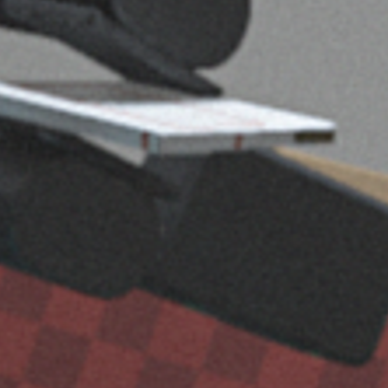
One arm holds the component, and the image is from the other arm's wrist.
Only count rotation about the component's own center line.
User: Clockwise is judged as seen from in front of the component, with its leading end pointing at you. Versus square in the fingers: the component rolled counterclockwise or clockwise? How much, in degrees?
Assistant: Counterclockwise, 23°

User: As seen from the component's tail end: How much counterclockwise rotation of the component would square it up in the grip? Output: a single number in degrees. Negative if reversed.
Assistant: 23
